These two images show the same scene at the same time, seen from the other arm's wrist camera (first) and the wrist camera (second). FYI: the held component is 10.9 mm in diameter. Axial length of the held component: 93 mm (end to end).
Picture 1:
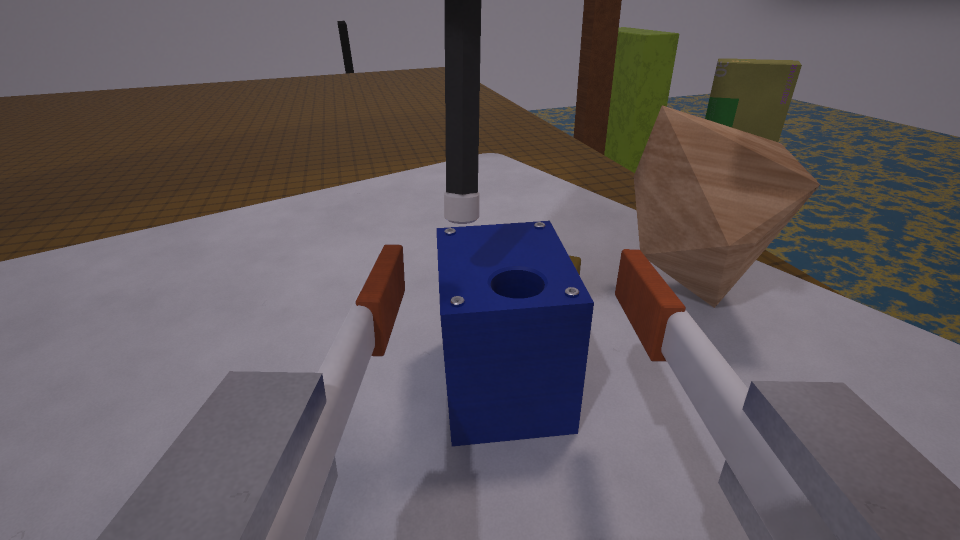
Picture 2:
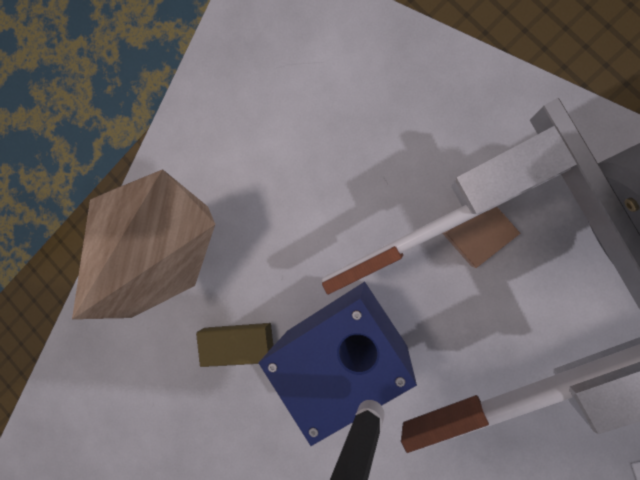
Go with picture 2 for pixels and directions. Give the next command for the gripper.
Tilt the held component's tail end 7.9° to the right, pivoting on its leading end. Move the held component 8 mm to the left and 16 mm nearer to the camera. Then push it straight in.
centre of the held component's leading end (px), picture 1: (461, 219)
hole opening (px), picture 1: (517, 281)
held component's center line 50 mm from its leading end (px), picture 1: (462, 41)
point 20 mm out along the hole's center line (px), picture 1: (518, 227)
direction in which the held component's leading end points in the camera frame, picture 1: [-0.02, 0.92, 0.40]
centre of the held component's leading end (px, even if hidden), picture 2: (371, 411)
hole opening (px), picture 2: (358, 353)
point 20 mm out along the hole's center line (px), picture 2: (355, 369)
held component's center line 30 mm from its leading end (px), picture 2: (357, 455)
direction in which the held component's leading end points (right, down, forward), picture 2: [0.29, -0.05, 0.96]
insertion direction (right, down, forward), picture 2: [0.15, -0.03, 0.99]
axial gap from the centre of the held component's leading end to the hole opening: 22 mm
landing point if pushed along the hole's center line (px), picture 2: (372, 389)
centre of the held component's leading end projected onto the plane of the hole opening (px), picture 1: (464, 280)
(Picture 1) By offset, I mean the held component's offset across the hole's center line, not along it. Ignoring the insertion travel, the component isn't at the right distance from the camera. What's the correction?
Bring it closer to the camera.
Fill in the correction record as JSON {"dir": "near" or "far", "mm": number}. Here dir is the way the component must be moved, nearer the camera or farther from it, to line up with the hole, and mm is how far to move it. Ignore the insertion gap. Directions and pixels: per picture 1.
{"dir": "near", "mm": 1}
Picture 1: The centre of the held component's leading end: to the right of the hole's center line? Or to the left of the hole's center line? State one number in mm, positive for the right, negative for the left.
-18
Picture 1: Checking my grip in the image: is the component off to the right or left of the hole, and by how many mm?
Left, 18 mm
